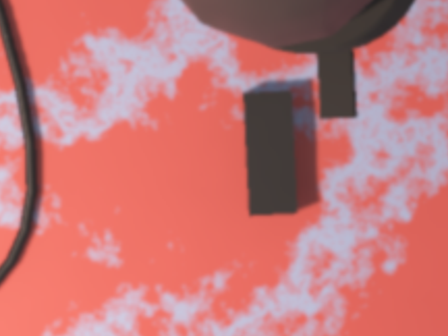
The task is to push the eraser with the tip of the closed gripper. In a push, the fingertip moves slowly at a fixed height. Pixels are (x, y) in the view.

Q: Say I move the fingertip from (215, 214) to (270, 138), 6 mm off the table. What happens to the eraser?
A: It slides along with almost no turn.
